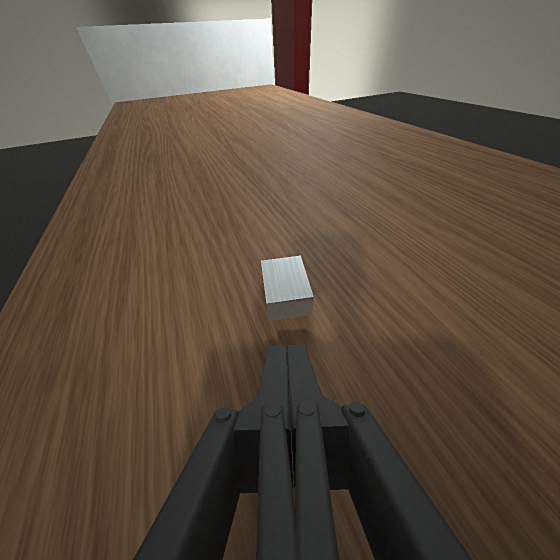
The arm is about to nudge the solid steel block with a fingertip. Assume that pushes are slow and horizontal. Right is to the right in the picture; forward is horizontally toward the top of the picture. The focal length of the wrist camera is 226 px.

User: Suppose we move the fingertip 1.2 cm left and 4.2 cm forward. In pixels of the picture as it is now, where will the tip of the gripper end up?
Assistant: [267, 302]

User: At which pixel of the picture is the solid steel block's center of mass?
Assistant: [285, 286]

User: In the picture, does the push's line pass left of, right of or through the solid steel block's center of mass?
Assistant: Left of it

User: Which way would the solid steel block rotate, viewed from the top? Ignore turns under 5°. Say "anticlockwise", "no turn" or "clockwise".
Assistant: clockwise

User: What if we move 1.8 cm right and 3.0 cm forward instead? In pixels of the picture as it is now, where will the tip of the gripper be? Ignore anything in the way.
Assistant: [315, 316]

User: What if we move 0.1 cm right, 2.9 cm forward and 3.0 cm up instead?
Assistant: [286, 285]

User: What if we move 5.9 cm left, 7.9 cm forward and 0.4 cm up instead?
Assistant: [207, 261]
